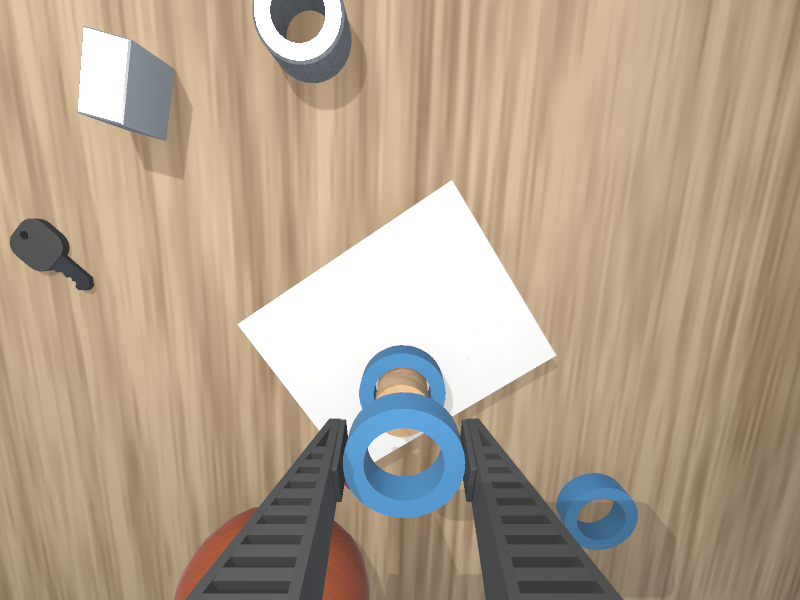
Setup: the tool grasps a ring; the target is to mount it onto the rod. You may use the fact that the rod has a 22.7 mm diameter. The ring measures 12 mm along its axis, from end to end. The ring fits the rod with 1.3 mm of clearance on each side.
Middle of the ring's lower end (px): (404, 443)
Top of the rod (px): (402, 411)
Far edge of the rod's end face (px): (401, 437)
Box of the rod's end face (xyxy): [373, 385, 430, 437]
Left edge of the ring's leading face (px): (348, 442)
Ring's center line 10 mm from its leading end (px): (403, 461)
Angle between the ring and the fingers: 18 deg
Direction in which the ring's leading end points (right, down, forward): [0.01, -0.21, 0.98]
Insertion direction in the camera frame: [0.00, -0.21, 0.98]
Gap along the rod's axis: 21 mm
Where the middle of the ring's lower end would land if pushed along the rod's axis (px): (404, 412)

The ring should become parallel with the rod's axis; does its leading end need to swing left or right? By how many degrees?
0 deg

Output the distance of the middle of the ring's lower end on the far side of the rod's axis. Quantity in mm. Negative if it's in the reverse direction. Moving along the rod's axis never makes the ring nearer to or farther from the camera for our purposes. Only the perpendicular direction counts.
1

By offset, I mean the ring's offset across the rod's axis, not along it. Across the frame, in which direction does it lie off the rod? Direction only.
right
